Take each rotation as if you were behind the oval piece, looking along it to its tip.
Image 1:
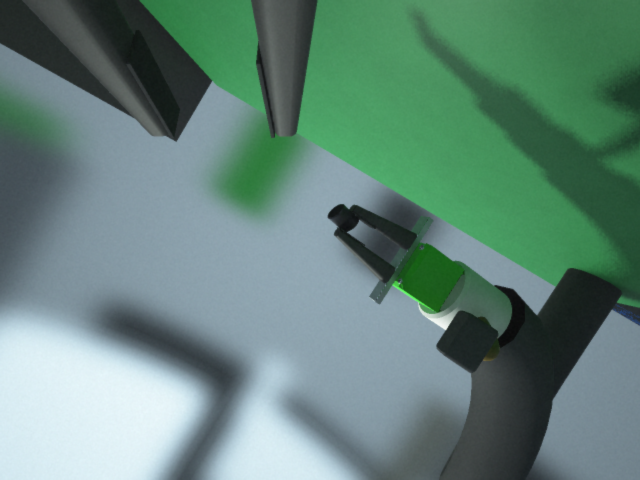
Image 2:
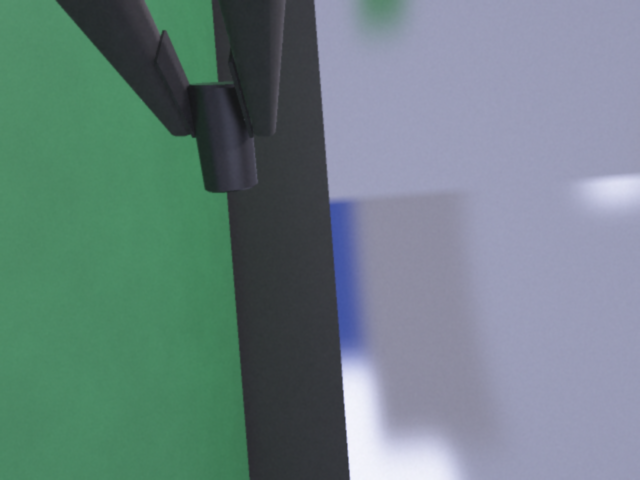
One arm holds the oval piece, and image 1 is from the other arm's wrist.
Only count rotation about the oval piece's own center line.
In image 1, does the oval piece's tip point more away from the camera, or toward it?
Toward
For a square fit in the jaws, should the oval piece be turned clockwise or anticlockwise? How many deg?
Clockwise, 22°
